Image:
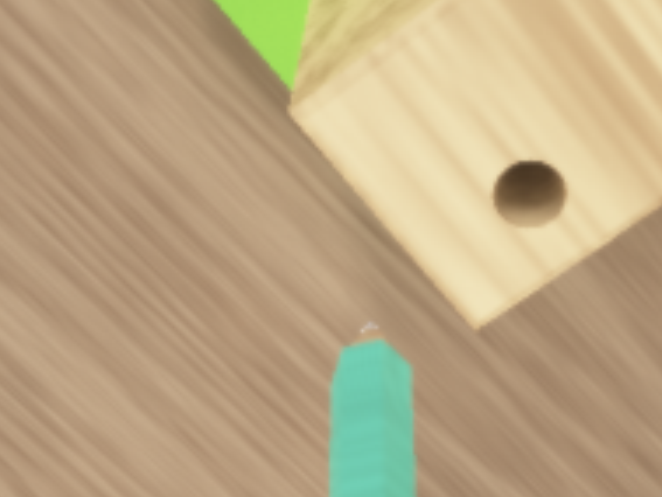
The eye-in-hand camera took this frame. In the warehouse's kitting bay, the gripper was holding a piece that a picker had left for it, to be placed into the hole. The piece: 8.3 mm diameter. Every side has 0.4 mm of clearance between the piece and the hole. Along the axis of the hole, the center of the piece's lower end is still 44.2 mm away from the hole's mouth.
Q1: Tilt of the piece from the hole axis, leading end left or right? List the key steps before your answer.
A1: Leading end at x=370, y=327
30 mm back along its center line: x=371, y=460
If it were straight, that would be at x=356, y=473
The difference has a component of 15.1 px right
At about 10.52 px/mm, that's 15.1 / 10.52 = 1.4 mm
Its tail end leans asin(1.4 / 30) = 3° that way, so its leading end points left
Answer: Left
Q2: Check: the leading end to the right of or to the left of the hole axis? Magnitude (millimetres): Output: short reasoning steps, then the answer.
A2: Leading end at x=370, y=327, hole at x=529, y=194
Gap along the axis ≈ 44.2 mm
Pushed straight in, it lands at x=387, y=159
Its miss has a component of 143.5 px left
Scale that way ≈ 8.19 px/mm
Offset = 143.5 / 8.19 = 17.5 mm
Answer: Left, 17.5 mm
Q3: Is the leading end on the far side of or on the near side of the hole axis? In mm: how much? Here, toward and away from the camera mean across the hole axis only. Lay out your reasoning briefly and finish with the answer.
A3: Leading end at x=370, y=327, hole at x=529, y=194
Gap along the axis ≈ 44.2 mm
Pushed straight in, it lands at x=387, y=159
Its miss has a component of 31.7 px to the near side
Scale that way ≈ 7.59 px/mm
Offset = 31.7 / 7.59 = 4.2 mm
Answer: Near side, 4.2 mm
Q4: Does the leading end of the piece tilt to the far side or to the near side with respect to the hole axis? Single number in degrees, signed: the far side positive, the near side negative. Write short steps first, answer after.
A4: If it were straight, the piece would be seen about 28° from end-on
It's seen about 25° from end-on
Its tail end leans 28 - 25 = 3° to the near side, so its leading end points to the far side
Answer: 3
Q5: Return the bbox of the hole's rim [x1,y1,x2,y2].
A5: [492, 160, 566, 228]
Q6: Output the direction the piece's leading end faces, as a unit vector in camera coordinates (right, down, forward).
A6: [0.01, -0.51, 0.86]
